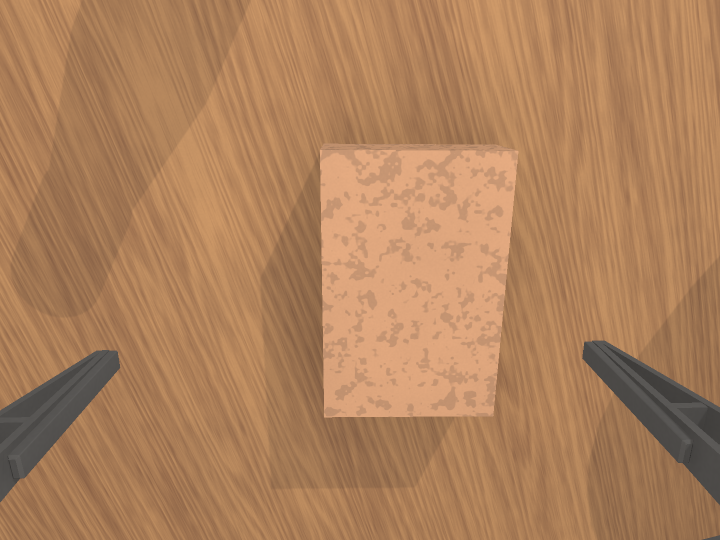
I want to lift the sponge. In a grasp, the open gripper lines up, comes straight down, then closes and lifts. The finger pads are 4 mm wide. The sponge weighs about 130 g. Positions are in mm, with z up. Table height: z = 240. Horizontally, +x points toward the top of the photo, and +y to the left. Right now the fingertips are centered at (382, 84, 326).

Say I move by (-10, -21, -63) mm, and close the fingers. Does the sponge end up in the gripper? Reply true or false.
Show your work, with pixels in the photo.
Open fingertips: (258, 301) and (560, 296)
Their height above the table: 24 mm
Way in: clear.
The fingers overlap it by 3 mm from their tips.
Width at the pads: 61 mm
Once gripped, the pads press on it head-on.
Weight: about 130 g
Center of mass: (409, 281), 3 mm horizontally from the middle of where it's gripped
The pads can hold that.
Answer: true
